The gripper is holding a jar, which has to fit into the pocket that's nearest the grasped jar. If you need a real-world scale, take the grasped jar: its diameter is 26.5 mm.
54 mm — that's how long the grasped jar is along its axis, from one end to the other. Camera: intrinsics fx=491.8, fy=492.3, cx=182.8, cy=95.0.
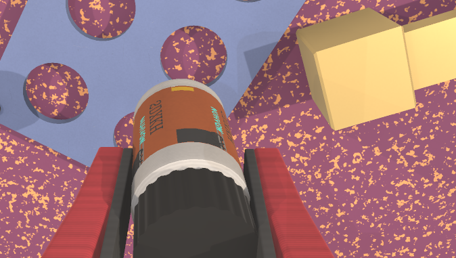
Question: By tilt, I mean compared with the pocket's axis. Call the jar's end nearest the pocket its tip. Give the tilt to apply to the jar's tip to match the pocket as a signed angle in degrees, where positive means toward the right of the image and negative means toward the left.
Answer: +4.4°
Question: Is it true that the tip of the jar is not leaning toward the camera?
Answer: No
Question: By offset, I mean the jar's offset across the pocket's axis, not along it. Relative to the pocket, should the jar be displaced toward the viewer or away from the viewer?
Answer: Away from the viewer
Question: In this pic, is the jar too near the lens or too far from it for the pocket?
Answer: Too near
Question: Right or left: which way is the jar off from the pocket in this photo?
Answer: It's off to the left.
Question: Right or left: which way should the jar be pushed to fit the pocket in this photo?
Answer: It should be pushed to the right.
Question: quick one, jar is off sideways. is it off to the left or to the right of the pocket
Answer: to the left
